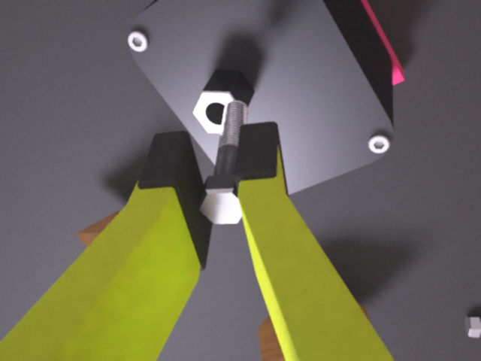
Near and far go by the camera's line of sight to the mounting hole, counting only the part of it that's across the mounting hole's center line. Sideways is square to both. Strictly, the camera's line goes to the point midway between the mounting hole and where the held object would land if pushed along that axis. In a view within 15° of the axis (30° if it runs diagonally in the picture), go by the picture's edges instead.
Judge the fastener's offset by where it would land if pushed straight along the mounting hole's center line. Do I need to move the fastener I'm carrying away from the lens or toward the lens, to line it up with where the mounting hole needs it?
I need to move it away from the lens.

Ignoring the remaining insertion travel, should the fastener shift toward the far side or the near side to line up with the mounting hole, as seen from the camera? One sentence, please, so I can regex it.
It should shift toward the far side.

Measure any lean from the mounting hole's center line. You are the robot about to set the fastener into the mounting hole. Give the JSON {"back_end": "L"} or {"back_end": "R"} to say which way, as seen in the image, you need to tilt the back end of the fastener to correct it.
{"back_end": "L"}

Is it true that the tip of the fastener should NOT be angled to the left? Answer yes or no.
yes

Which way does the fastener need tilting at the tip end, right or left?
Right

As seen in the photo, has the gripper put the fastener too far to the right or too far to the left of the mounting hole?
It has put it too far to the right.

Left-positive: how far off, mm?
-4 mm

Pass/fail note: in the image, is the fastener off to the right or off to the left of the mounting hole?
Off to the right
